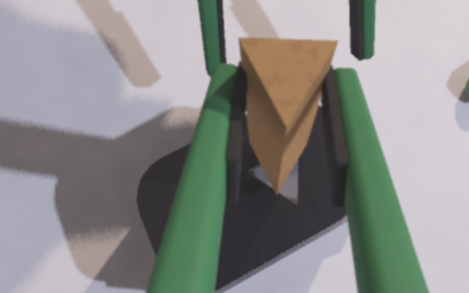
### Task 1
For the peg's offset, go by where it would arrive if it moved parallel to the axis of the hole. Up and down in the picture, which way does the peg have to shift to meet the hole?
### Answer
Down

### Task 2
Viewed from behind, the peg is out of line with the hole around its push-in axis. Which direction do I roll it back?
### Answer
Counterclockwise

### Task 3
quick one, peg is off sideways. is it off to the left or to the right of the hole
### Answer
to the left

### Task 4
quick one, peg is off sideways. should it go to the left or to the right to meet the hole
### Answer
to the right

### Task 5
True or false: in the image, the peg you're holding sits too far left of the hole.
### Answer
True
